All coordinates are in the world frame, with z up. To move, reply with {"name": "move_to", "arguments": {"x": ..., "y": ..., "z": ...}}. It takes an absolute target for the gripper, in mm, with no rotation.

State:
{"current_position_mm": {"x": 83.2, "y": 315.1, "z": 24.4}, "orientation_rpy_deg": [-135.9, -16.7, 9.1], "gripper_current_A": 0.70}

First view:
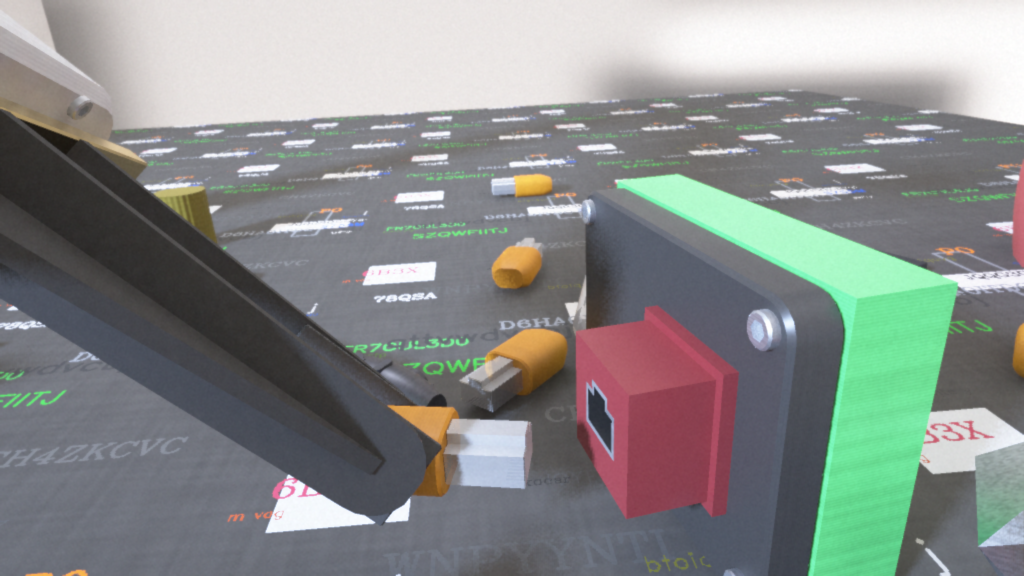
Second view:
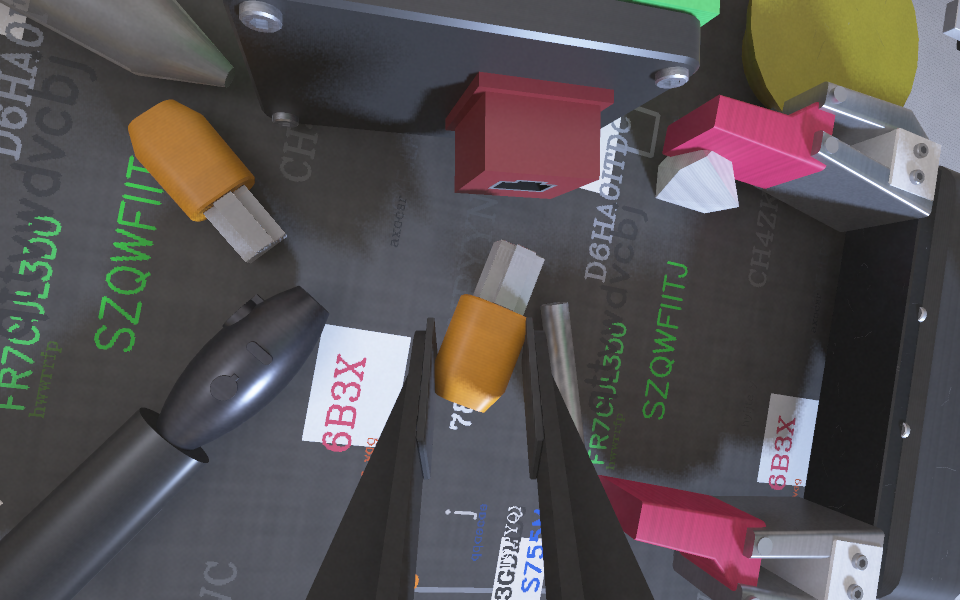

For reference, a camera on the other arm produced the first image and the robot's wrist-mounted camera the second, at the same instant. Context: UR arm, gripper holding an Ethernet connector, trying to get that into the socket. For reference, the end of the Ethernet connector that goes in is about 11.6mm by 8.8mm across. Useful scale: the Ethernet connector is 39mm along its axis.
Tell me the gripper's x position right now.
83.2
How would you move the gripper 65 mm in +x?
{"name": "move_to", "arguments": {"x": 148.2, "y": 315.1, "z": 24.4}}
